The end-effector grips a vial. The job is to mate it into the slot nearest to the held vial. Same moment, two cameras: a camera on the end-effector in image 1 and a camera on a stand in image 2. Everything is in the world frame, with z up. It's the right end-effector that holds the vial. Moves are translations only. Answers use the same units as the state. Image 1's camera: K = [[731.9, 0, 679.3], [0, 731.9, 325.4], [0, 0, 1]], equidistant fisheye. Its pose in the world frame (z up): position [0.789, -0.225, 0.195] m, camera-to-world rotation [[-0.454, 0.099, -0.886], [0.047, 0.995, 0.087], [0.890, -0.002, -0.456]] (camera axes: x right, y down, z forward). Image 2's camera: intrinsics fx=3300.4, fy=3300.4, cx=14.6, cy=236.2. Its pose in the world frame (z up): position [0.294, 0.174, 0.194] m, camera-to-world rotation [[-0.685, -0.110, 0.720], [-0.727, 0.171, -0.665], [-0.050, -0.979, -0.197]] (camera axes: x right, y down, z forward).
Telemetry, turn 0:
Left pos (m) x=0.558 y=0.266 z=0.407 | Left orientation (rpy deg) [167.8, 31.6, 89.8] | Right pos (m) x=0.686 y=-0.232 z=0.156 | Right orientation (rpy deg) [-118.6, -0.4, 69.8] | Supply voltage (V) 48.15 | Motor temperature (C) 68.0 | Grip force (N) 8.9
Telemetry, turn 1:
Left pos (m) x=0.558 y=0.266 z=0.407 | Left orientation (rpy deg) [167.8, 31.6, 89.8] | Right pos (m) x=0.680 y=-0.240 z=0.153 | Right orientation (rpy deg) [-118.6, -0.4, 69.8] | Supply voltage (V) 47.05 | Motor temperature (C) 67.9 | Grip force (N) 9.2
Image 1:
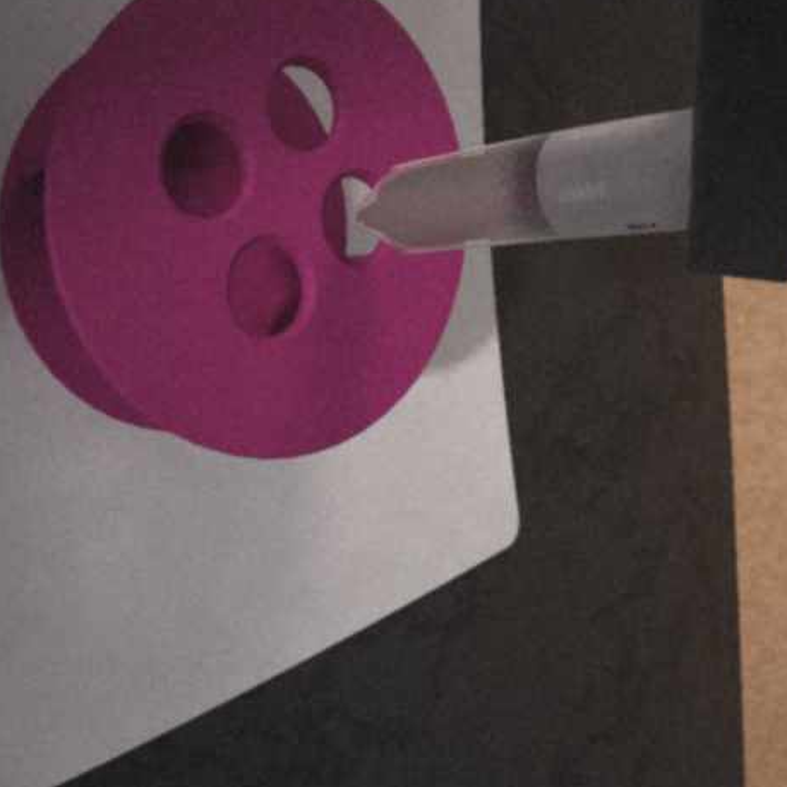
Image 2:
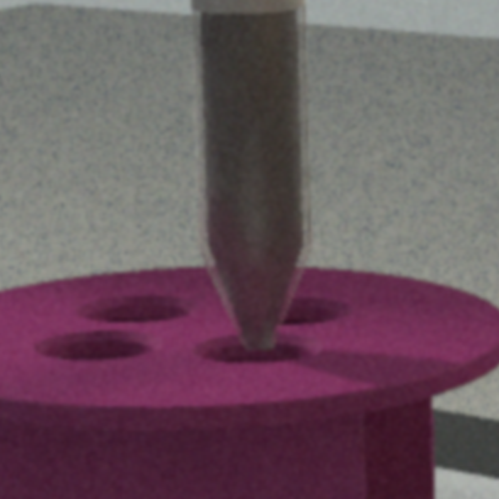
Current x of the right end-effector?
0.680
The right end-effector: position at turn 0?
x=0.686 y=-0.232 z=0.156
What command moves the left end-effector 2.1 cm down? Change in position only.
x=0.000 y=0.000 z=-0.021
